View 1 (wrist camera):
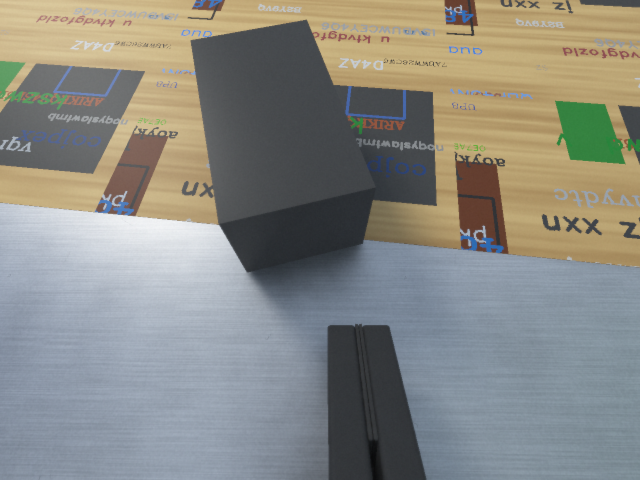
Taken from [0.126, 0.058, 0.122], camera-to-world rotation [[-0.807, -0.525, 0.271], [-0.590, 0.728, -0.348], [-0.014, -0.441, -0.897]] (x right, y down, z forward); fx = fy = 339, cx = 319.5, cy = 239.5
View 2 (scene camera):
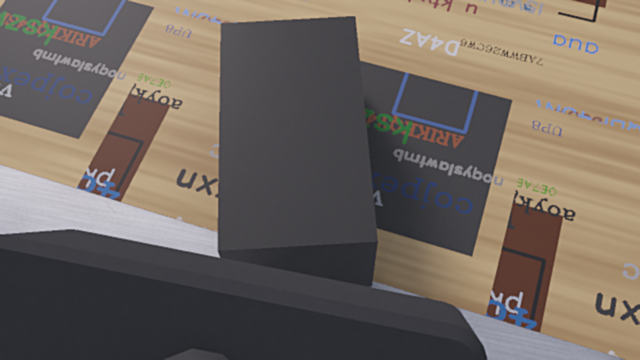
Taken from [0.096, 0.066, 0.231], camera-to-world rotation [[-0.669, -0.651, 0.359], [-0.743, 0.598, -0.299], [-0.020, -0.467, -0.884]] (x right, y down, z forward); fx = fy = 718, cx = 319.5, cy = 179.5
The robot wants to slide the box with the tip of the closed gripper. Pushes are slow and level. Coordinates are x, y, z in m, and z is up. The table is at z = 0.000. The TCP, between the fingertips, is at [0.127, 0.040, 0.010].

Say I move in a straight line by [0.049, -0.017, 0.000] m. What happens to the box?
It slides, and turns clockwise by about 10° (seen from above).
